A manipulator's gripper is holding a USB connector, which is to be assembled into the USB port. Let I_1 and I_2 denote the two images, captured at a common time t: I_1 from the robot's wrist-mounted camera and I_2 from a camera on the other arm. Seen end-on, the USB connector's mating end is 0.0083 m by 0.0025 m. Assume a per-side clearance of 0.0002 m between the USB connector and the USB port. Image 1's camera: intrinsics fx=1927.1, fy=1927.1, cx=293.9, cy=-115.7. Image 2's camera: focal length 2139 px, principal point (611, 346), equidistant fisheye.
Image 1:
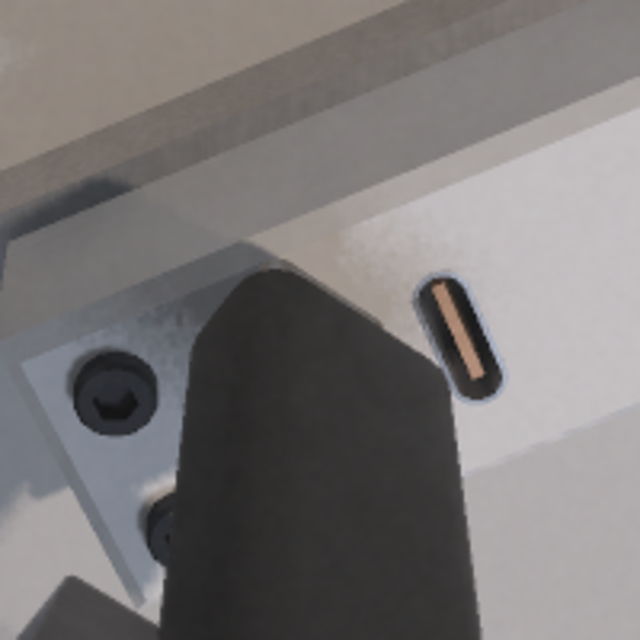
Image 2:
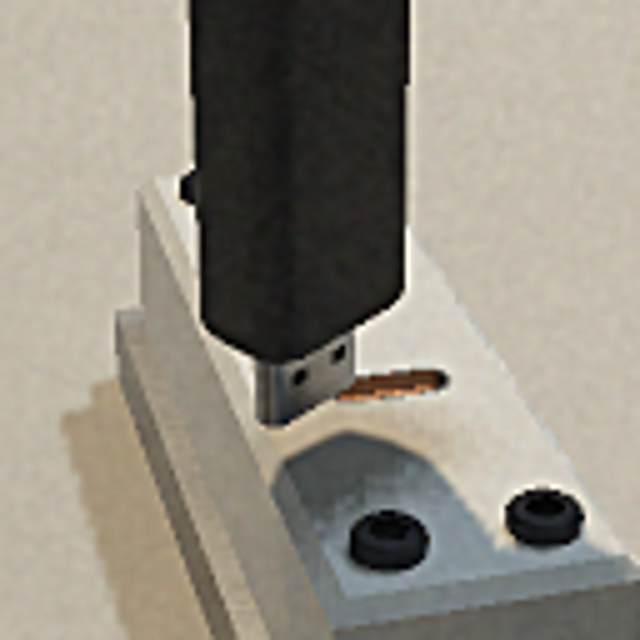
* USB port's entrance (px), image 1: (460, 338)
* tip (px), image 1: (320, 304)
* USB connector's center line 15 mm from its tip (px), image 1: (321, 458)
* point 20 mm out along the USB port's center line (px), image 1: (524, 552)
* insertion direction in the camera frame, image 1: [-0.07, -0.29, 0.95]
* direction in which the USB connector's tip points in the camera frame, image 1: [0.01, -0.28, 0.96]
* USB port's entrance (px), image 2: (386, 385)
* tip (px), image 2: (306, 400)
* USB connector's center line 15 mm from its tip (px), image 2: (302, 200)
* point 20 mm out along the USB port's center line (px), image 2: (394, 118)
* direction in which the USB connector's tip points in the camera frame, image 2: [-0.06, 0.83, 0.55]
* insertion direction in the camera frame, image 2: [-0.07, 0.87, 0.48]
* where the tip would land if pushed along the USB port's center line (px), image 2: (305, 443)
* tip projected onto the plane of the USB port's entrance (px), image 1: (315, 275)
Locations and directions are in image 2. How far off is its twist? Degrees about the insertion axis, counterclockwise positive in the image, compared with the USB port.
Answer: +32
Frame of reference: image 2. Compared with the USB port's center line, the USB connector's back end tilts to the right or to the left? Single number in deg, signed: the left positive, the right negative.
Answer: 1
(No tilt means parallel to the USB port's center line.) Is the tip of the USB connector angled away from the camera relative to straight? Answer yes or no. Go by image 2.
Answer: yes
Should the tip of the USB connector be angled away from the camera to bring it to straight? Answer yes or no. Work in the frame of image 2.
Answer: no
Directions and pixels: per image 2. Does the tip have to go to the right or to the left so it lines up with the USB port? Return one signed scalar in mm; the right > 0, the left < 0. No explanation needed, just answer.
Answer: 5.4
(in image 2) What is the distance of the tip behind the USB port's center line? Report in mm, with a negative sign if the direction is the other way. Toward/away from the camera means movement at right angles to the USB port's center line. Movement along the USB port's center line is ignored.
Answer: -7.9
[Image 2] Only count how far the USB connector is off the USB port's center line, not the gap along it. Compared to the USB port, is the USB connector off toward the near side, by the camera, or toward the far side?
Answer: Toward the near side, 7.9 mm.
